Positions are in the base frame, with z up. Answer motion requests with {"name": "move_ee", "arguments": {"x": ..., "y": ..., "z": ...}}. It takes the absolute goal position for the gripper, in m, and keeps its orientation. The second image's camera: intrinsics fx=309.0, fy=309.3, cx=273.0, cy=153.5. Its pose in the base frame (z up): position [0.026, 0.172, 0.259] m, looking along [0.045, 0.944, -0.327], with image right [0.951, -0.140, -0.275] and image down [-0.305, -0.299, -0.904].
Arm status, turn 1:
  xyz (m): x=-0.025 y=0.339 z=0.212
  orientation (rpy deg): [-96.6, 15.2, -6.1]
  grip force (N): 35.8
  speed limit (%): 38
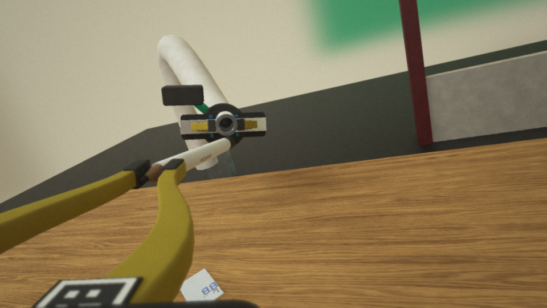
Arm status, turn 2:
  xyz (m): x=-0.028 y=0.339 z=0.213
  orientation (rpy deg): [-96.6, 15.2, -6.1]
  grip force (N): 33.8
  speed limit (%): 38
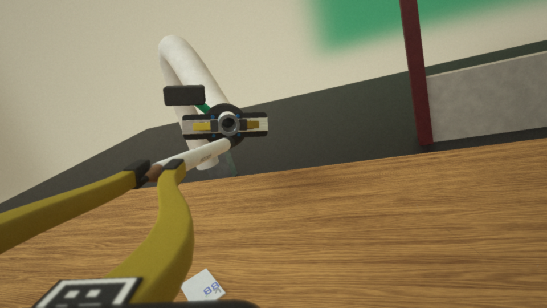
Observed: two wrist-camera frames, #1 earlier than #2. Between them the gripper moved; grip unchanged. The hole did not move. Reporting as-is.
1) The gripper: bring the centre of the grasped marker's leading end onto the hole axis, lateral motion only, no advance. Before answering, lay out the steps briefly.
Now at x=-0.028 y=0.339 z=0.213
Move by x=0.005 y=0.002 z=0.015
x: -0.028 + 0.005 = -0.023
y: 0.339 + 0.002 = 0.341
z: 0.213 + 0.015 = 0.228
Answer: {"name": "move_ee", "arguments": {"x": -0.023, "y": 0.341, "z": 0.228}}
